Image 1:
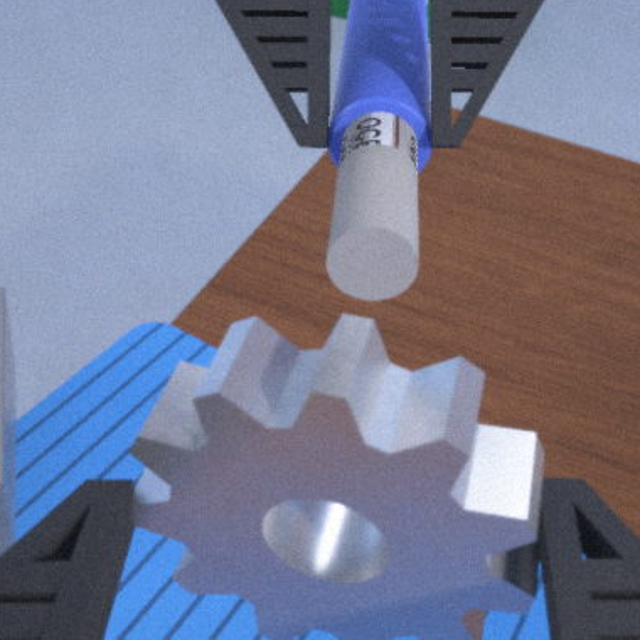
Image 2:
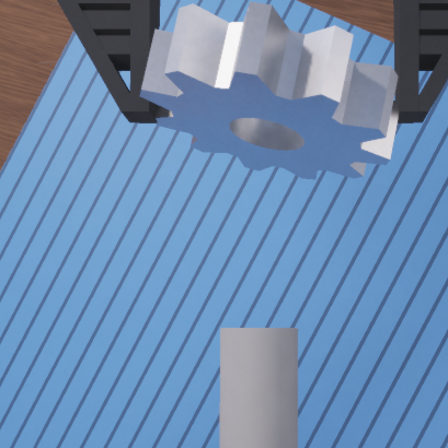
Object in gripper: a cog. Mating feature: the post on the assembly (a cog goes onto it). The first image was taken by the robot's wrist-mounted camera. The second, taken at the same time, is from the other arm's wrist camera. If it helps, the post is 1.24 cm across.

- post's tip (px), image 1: (372, 264)
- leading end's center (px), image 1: (350, 460)
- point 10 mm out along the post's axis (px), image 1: (369, 313)
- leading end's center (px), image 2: (267, 135)
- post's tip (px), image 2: (259, 328)
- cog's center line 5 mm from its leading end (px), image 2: (273, 106)
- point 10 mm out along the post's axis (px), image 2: (259, 266)
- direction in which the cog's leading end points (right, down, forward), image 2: [-0.20, 0.98, -0.07]
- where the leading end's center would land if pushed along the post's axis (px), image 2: (266, 328)
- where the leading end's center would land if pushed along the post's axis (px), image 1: (364, 271)
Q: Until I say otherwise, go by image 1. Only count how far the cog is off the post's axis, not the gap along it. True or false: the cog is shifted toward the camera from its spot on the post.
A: False
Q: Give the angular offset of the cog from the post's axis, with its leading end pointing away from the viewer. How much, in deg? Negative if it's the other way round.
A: -3
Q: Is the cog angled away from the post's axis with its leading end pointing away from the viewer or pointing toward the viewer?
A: toward
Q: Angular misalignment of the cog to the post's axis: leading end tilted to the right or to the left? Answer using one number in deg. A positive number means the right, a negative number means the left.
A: +11
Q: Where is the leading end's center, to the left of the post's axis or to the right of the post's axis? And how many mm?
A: left, 1.0 mm
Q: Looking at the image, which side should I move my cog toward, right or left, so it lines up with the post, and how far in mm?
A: Right, 1.0 mm
